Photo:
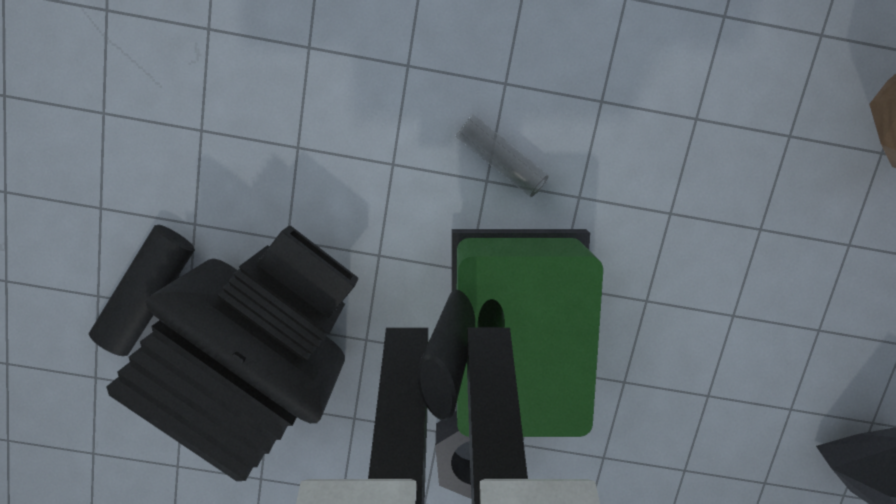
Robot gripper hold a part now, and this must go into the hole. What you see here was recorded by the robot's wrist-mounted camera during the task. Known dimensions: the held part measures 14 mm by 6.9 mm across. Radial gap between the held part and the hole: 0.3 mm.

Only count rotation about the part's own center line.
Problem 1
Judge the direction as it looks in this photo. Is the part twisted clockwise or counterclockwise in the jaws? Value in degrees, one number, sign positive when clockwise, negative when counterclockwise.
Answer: -14
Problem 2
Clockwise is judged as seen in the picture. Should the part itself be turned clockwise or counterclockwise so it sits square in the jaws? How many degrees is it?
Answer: Clockwise, 14°
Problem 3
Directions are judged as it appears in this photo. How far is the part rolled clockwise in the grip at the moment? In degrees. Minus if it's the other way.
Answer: -14
